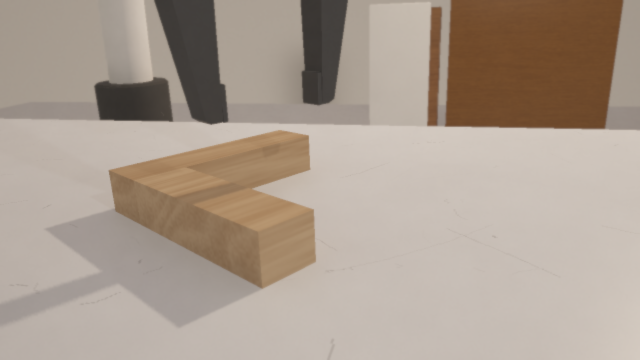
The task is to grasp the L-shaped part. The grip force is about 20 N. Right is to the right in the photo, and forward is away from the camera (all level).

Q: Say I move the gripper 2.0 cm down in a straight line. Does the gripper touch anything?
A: No.
